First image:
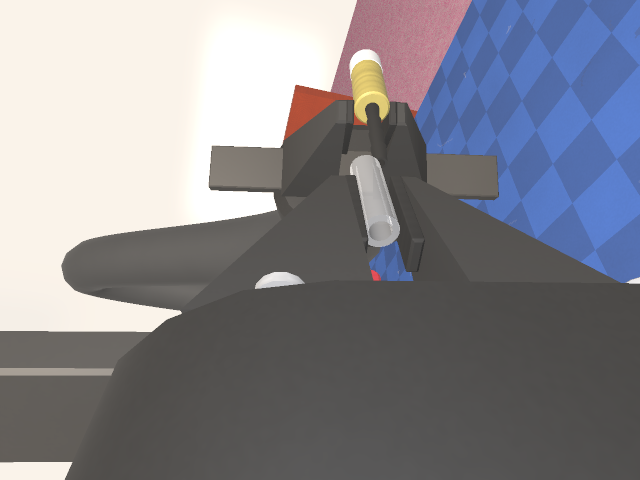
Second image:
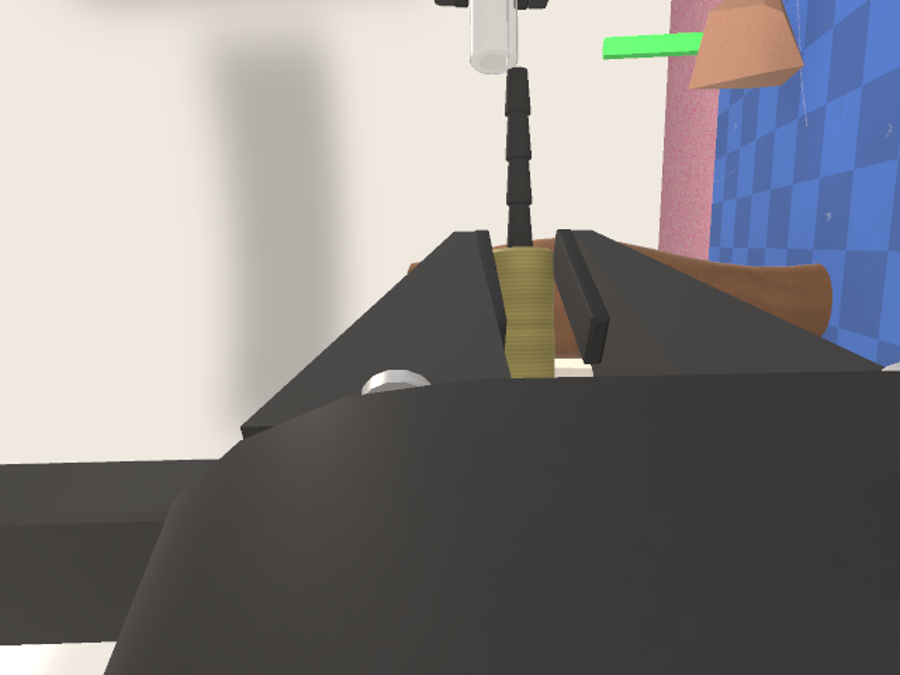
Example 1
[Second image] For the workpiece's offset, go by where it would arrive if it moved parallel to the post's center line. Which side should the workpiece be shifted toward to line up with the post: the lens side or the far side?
the far side

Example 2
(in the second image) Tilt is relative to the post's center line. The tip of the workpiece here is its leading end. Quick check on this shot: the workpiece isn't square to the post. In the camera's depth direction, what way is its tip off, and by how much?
Toward the camera, 9°

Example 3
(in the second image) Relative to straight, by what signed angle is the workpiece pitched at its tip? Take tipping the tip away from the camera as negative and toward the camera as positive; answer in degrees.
+9°

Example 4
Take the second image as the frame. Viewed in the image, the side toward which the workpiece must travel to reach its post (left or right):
Right
